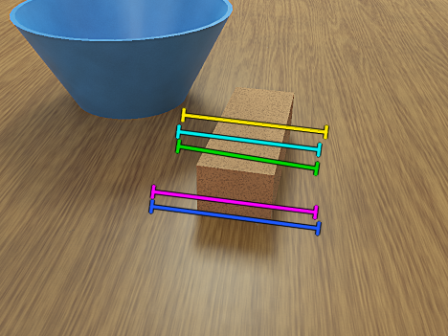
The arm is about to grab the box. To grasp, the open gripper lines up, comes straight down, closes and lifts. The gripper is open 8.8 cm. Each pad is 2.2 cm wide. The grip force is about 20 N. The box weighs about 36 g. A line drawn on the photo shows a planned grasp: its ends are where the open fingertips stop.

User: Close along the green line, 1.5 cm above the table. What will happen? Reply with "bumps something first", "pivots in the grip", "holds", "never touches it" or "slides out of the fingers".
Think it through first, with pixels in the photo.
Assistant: Open fingertips: (178, 146) and (316, 168)
Way in: clear.
The fingers overlap it by 1.7 cm from their tips.
Width at the pads: 4.2 cm
Once gripped, the pads press on it head-on.
Weight: about 36 g
Center of mass: (250, 145), 1.3 cm horizontally from the middle of where it's gripped
The pads can hold that.
Answer: holds
